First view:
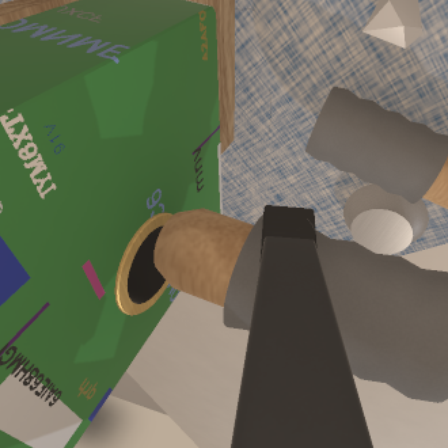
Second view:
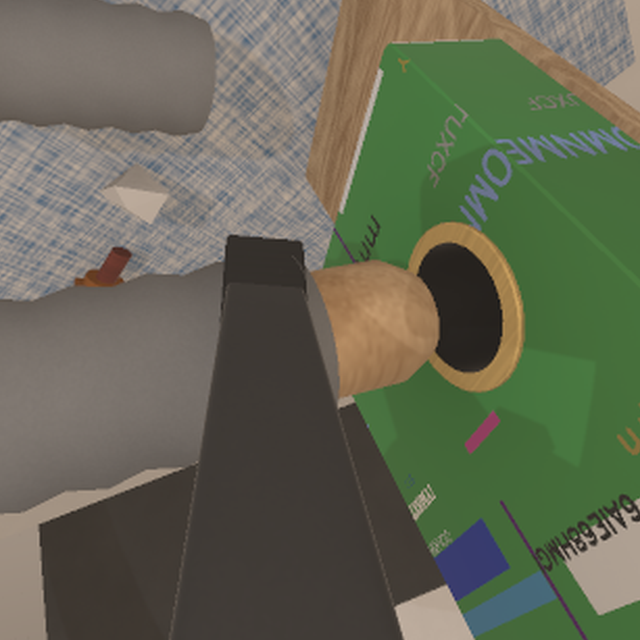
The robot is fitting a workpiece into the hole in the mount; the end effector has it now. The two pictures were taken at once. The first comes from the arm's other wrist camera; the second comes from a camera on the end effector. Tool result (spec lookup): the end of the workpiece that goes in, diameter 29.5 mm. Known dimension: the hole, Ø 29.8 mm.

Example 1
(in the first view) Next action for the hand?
Move the workpiece 0.97 cm toward the bottom of the picture and 0.38 cm further from the camera. Then guide it straight in.
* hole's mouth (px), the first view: (154, 264)
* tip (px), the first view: (172, 241)
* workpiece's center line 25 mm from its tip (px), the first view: (237, 265)
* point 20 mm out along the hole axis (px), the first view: (204, 282)
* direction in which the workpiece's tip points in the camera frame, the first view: [-0.94, -0.32, 0.15]
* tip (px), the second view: (410, 315)
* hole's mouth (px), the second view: (454, 308)
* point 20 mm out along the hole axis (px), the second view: (375, 324)
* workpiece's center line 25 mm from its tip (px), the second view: (315, 336)
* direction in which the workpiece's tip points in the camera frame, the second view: [0.94, -0.18, 0.29]
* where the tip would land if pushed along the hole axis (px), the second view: (427, 311)
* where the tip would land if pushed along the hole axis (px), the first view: (160, 237)
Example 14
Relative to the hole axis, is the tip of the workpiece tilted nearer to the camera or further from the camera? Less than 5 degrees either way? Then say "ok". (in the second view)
ok
